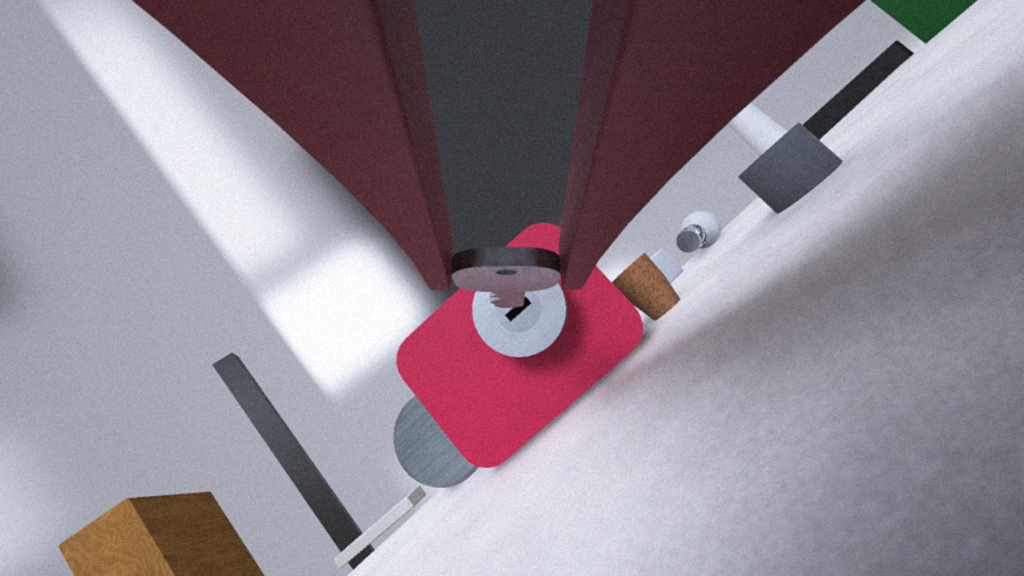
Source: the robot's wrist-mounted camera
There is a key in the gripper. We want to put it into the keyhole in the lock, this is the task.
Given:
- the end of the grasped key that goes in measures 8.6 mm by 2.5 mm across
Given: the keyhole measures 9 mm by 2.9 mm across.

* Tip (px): x=506, y=303
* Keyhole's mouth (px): x=518, y=309
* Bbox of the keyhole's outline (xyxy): [504, 296, 531, 322]
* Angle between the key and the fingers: 18.6°
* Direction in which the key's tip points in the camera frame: [-0.01, 0.23, 0.97]
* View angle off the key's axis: 11.1°

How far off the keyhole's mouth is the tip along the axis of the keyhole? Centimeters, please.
Can't tell exactly from nearly end-on: probably 0.80 to 2.30 cm. A side view would help.
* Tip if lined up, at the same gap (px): x=505, y=307
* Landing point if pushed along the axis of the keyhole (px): x=519, y=305

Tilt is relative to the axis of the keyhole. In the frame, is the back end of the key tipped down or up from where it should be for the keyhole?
up

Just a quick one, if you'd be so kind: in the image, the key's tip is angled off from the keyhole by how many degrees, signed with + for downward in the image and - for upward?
+9.0°

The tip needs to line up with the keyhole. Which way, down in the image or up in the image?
Down

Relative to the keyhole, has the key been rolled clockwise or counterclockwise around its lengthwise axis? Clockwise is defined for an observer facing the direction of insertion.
Clockwise

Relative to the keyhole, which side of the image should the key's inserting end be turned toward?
Right

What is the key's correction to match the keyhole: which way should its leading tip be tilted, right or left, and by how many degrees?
Right, 10.7 degrees
